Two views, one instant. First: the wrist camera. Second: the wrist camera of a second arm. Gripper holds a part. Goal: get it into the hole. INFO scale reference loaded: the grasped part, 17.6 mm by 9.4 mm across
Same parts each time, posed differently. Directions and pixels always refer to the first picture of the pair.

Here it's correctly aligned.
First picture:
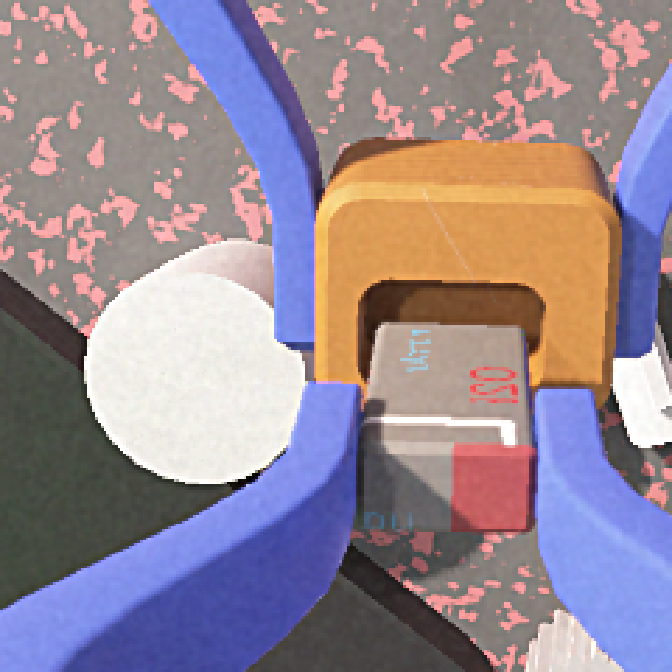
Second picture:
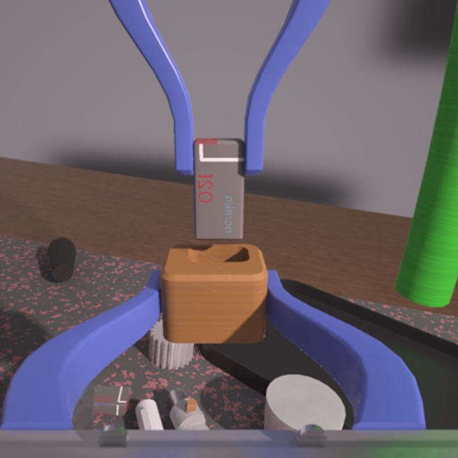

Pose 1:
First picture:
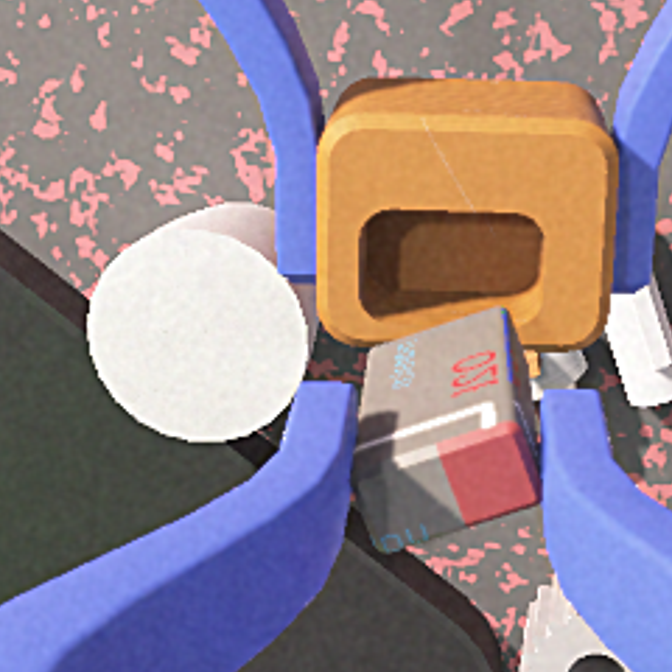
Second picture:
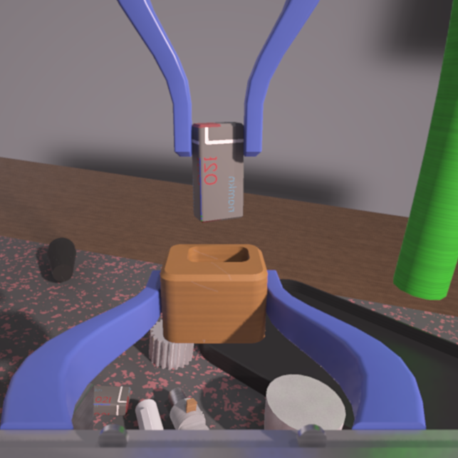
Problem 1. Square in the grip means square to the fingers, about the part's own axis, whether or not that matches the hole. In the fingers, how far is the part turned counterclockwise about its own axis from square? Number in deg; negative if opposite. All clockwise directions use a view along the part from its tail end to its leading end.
+21
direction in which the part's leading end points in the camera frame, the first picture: [-0.01, -0.28, 0.96]
